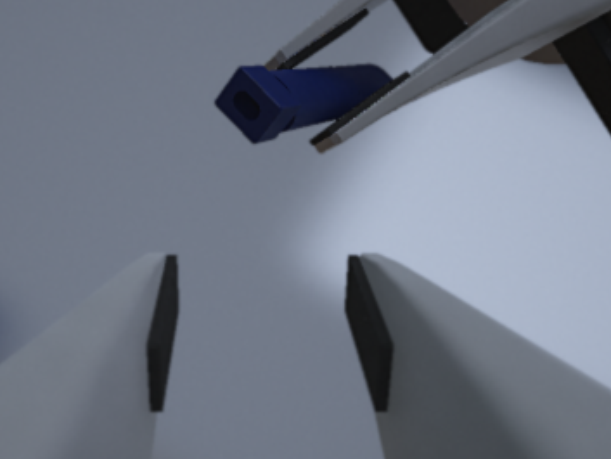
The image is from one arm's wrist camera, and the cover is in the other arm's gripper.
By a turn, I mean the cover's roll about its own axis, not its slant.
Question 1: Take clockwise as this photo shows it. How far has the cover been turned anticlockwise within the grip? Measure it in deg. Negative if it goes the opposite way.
15
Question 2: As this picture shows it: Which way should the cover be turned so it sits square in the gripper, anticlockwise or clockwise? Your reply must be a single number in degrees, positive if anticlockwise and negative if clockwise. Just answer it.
-15
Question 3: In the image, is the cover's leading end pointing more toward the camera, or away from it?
Toward
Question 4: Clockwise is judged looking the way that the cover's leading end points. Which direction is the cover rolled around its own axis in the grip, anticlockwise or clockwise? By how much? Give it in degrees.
Clockwise, 15°
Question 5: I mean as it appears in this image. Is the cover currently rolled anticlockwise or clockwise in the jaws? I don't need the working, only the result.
Anticlockwise
